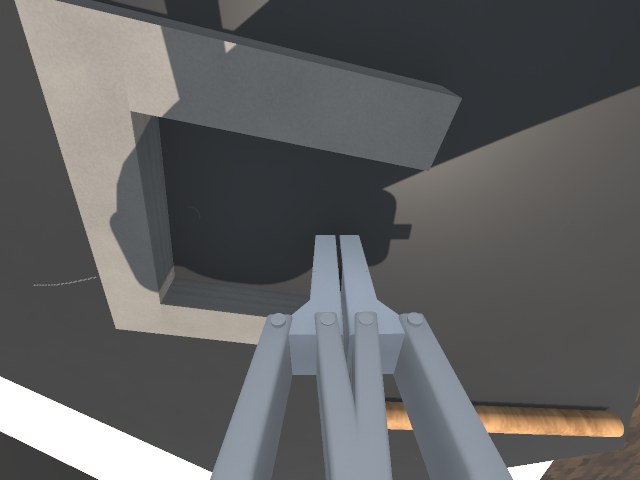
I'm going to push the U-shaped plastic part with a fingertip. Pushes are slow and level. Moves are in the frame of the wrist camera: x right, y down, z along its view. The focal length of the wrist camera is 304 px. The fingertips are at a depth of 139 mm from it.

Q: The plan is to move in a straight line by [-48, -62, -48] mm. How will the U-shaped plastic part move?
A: It slides, and turns counterclockwise by about 20° (seen from above).
